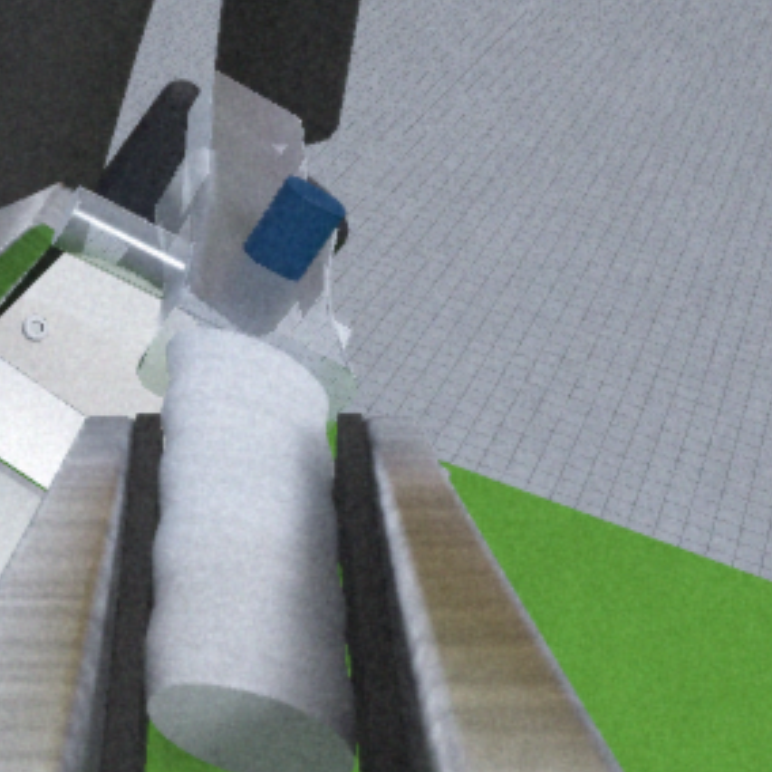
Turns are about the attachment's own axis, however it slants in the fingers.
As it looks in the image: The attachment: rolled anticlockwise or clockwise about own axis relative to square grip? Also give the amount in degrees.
Clockwise, 30°
